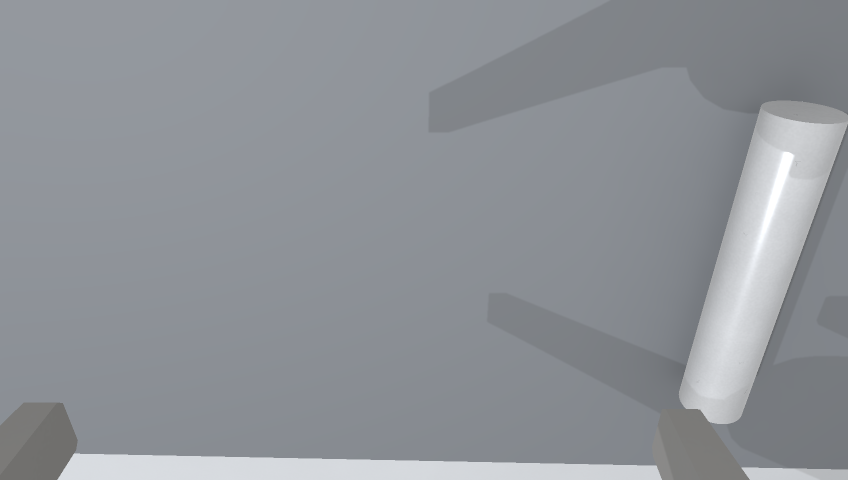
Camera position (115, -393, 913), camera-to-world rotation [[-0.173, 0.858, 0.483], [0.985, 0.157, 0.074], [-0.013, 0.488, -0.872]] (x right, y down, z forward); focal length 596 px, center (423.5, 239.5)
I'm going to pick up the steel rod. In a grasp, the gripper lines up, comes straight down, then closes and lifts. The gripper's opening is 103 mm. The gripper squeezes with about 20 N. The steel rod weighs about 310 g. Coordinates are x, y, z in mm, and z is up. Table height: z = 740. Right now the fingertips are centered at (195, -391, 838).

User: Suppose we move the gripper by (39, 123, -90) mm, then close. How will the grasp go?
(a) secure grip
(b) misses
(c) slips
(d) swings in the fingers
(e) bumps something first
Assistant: a
